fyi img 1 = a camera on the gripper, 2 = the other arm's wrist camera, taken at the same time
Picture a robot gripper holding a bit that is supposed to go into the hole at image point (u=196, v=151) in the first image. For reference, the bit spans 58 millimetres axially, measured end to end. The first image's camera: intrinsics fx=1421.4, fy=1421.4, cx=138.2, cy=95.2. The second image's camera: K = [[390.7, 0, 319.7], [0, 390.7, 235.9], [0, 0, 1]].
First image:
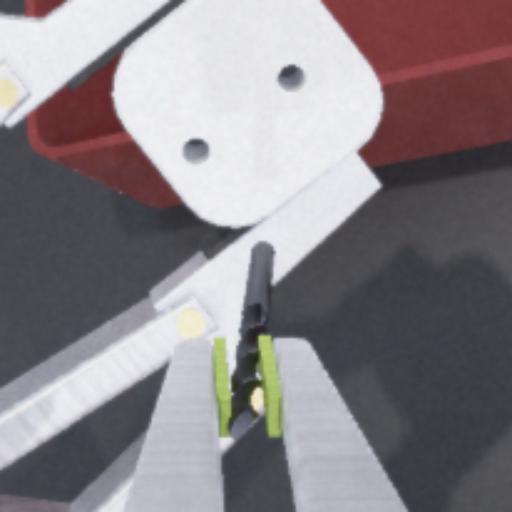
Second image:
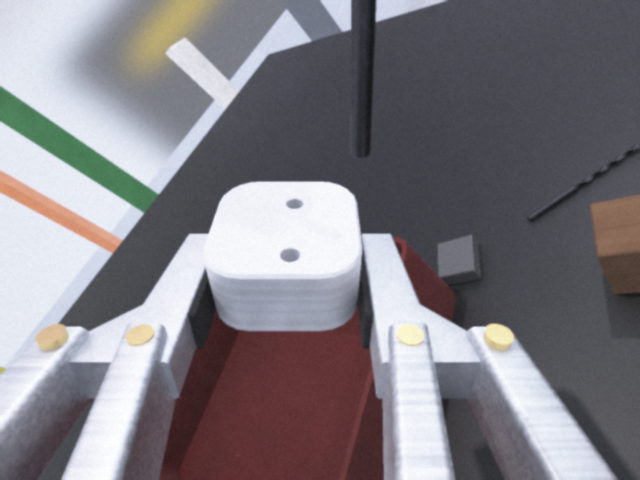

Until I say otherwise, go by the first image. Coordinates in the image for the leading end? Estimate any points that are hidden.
(263, 251)
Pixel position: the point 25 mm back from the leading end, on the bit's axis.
(255, 311)
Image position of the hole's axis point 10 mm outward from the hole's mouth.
(197, 166)
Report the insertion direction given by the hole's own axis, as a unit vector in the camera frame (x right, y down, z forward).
[0.03, -0.17, 0.99]
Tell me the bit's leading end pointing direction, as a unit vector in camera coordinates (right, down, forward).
[0.12, -0.18, 0.98]
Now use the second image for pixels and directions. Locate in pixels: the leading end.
(360, 154)
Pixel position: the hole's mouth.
(290, 254)
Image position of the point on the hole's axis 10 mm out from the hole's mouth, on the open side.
(287, 214)
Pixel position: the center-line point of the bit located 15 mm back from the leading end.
(362, 61)
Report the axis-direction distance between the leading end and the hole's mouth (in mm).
21.5
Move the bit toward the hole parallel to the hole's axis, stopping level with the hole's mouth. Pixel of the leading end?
(353, 250)
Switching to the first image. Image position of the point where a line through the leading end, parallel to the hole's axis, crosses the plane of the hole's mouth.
(255, 211)
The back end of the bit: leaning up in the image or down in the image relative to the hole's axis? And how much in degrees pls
0°
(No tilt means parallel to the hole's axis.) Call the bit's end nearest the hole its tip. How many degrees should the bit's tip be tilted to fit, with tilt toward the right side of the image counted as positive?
-5°
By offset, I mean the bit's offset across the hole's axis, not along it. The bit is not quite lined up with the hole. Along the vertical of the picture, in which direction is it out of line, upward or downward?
Downward
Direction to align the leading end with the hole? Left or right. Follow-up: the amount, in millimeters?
8.8 mm left
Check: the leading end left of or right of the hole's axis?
right
